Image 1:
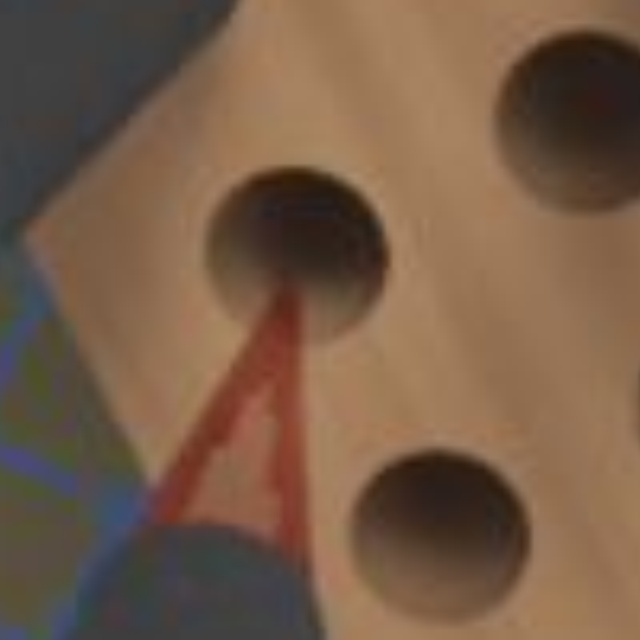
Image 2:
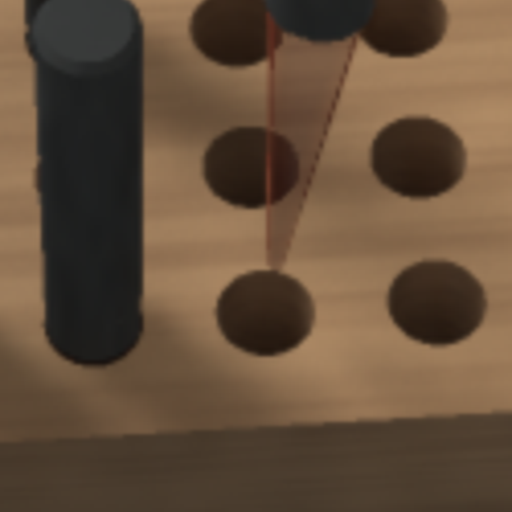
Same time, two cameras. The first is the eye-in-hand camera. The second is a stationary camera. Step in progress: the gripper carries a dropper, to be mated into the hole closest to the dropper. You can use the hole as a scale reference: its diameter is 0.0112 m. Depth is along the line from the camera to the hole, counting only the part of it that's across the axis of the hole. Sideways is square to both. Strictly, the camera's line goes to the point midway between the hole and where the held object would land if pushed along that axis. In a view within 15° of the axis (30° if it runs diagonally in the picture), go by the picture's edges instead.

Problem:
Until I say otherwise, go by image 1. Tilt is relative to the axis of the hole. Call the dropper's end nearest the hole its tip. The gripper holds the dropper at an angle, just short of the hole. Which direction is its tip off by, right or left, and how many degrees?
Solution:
Left, 5 degrees
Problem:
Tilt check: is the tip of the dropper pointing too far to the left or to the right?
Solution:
left
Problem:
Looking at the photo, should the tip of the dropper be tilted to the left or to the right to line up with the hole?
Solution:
To the right.
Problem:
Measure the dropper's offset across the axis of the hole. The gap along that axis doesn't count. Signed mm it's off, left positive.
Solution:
-1 mm
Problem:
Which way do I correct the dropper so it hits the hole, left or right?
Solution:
left
